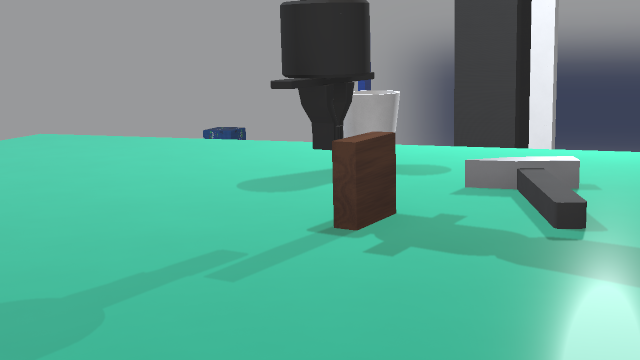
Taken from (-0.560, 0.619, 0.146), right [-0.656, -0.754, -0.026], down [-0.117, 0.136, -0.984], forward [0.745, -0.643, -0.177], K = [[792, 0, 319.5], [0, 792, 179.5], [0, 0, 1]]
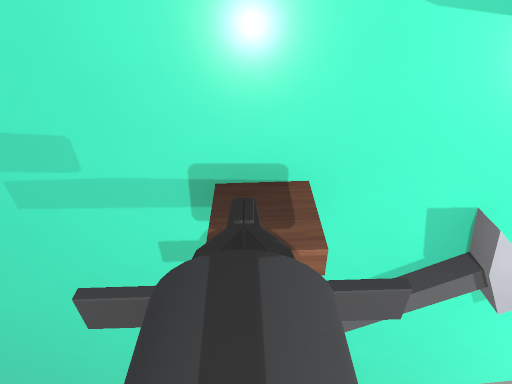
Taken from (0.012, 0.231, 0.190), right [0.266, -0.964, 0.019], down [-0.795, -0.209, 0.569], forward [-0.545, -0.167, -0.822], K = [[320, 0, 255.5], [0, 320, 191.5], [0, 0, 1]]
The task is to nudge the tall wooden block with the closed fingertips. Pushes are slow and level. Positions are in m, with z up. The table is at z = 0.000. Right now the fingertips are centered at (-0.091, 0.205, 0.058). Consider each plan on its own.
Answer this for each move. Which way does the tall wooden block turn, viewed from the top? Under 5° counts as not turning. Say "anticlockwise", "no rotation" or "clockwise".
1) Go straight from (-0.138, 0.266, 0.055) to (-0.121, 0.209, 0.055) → no rotation
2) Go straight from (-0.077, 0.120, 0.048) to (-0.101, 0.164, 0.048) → no rotation
